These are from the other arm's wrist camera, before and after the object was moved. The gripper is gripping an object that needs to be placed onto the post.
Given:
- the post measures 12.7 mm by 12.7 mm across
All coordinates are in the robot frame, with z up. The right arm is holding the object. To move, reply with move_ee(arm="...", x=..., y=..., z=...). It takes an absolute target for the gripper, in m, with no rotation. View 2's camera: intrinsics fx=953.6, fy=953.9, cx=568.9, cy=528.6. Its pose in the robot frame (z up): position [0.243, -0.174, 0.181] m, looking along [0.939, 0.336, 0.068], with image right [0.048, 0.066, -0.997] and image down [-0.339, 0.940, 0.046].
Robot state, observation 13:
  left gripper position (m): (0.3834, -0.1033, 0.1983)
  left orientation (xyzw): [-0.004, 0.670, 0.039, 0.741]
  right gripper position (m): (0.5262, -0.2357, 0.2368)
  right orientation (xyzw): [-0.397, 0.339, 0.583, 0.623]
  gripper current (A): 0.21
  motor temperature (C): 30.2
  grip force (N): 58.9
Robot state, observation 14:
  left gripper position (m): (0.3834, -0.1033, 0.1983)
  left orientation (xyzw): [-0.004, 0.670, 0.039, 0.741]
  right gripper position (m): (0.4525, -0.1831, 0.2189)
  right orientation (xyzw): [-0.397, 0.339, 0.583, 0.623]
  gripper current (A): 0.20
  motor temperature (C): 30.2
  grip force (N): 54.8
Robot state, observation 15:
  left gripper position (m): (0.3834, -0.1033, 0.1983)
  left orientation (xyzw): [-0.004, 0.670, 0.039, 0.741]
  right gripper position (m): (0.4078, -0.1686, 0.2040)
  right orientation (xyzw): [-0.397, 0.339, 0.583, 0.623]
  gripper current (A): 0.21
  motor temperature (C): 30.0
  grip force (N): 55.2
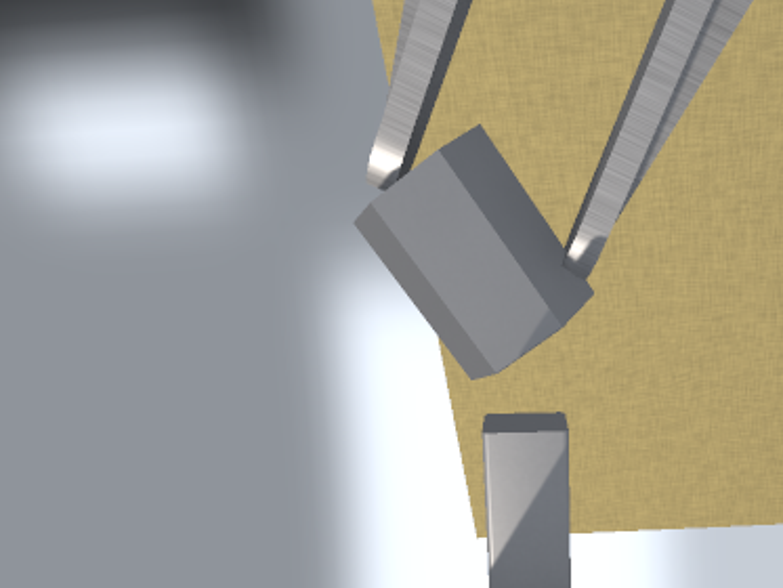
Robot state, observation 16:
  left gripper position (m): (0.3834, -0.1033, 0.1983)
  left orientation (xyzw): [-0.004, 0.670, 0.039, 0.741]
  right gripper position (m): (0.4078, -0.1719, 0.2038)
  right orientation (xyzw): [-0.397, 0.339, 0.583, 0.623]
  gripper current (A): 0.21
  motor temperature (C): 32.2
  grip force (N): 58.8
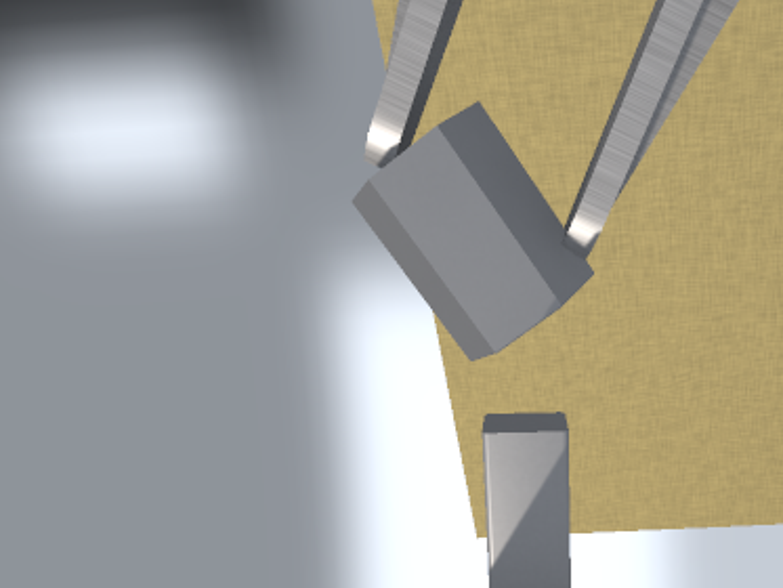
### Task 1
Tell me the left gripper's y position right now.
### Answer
-0.1033

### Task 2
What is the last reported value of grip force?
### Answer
58.8 N

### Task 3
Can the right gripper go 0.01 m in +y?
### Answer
move_ee(arm="right", x=0.4078, y=-0.1619, z=0.2038)
